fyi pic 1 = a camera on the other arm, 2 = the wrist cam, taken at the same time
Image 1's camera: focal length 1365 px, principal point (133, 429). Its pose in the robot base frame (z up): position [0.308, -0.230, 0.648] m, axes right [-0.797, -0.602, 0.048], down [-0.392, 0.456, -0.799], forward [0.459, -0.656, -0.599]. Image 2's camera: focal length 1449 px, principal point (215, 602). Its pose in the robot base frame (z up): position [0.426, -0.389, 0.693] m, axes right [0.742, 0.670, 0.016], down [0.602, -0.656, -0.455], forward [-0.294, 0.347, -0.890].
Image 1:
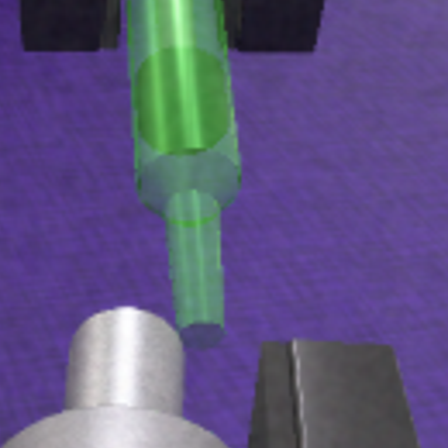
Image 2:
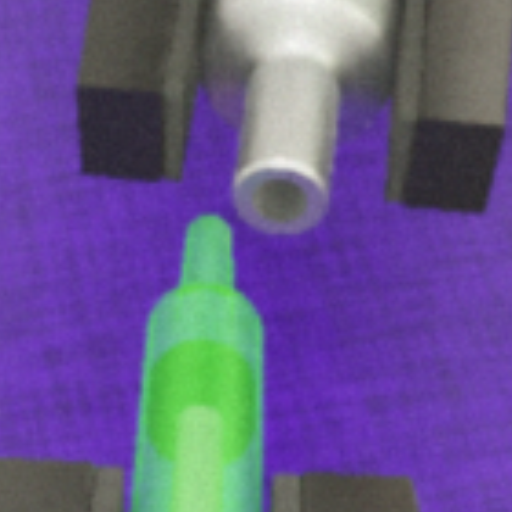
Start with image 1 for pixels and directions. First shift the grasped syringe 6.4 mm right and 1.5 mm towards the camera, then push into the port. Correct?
No. That move goes the wrong way. Swing the grasped syringe's rear end 4° right and 16° away from the camera, pivoting on its leading end. Move the grasped syringe 6.4 mm left and 1.5 mm towards the camera. Then guide it straight in.
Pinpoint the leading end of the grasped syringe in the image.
(201, 335)
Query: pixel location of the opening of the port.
(126, 351)
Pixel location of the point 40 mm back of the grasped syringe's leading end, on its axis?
(175, 25)
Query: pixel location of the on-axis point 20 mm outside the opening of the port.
(133, 223)
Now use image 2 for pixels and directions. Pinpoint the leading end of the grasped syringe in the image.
(209, 234)
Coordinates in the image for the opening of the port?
(279, 201)
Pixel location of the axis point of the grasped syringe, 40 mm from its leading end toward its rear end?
(197, 486)
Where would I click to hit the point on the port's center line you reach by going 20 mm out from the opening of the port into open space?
(260, 354)
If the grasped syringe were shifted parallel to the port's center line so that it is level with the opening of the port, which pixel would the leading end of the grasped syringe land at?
(214, 203)
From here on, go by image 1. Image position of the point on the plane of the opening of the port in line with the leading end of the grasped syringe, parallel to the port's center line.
(201, 366)
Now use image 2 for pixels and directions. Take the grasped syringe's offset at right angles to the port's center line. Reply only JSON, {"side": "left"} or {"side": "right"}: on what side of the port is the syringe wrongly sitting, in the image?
{"side": "left"}
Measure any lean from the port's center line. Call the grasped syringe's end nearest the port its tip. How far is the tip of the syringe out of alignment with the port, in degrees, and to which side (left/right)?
4 degrees, left
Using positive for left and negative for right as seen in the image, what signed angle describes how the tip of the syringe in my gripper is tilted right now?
4°
